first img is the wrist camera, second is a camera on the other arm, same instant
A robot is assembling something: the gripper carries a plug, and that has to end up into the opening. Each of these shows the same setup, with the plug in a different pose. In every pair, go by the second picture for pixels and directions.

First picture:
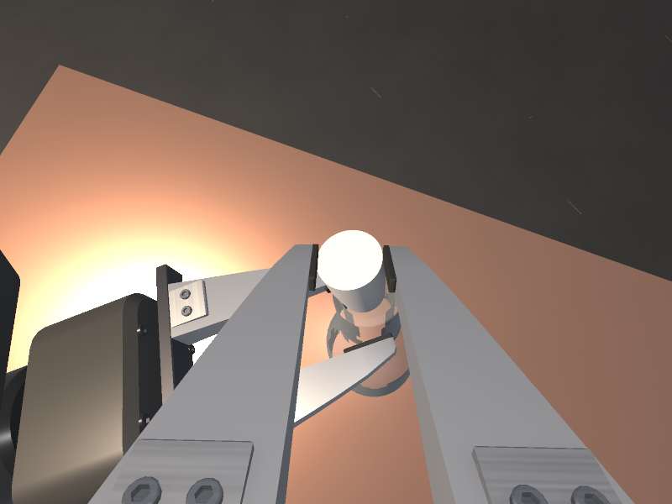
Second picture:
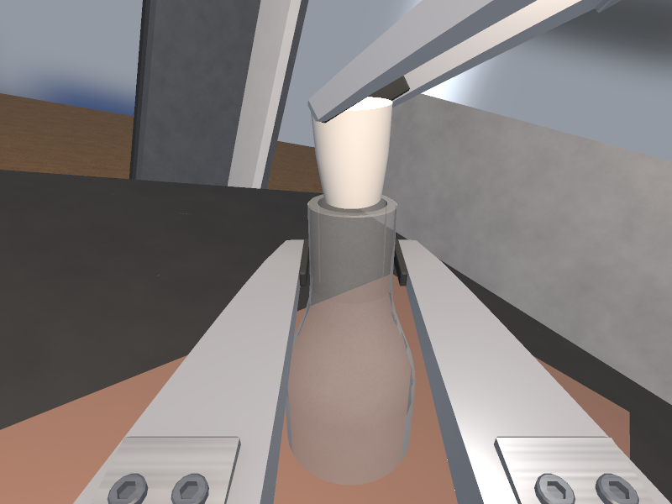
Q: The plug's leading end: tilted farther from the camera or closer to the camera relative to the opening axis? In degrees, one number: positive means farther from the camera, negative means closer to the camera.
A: 7
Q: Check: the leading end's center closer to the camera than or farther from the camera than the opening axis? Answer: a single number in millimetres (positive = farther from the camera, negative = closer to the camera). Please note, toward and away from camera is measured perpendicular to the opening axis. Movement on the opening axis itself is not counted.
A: -1.8

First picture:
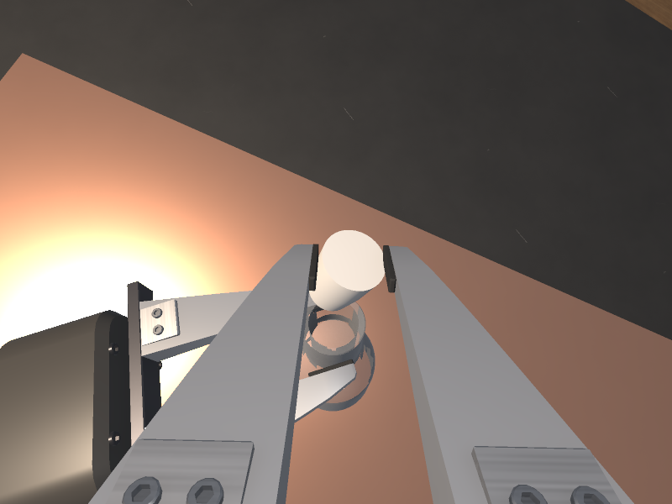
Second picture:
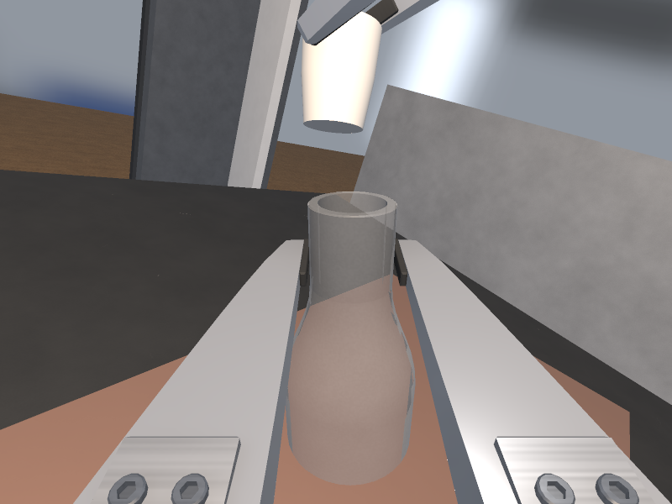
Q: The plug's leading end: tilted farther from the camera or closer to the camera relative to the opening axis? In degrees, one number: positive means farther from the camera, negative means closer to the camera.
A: -16
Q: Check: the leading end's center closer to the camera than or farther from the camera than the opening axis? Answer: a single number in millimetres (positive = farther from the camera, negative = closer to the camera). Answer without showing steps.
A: 0.2
